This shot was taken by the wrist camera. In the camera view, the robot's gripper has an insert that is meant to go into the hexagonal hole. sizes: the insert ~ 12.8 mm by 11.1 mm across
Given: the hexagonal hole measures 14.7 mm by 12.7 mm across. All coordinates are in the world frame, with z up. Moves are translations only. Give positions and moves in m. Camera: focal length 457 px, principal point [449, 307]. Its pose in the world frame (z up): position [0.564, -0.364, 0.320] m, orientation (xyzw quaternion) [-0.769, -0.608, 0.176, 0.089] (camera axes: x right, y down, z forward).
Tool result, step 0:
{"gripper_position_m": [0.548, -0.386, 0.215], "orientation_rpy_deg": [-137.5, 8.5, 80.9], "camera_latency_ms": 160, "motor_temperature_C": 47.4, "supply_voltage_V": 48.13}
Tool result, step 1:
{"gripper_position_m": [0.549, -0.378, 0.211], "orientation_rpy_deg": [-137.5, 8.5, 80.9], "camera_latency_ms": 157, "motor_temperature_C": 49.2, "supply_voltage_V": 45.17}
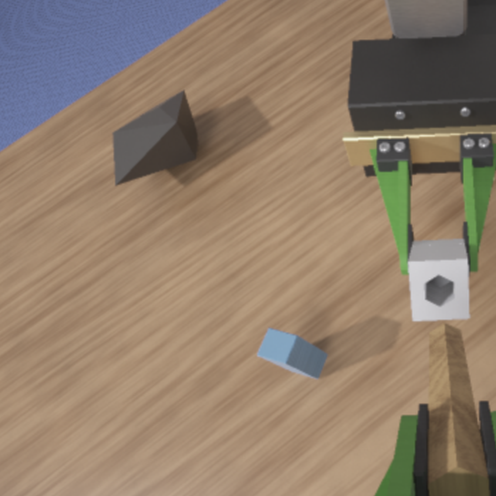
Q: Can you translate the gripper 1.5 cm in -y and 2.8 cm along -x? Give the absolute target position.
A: [0.521, -0.393, 0.211]
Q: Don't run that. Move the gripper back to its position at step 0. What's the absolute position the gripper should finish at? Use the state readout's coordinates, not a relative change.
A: [0.548, -0.386, 0.215]
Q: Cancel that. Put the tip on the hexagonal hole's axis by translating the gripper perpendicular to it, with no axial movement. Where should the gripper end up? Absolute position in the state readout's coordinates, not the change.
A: [0.545, -0.379, 0.215]
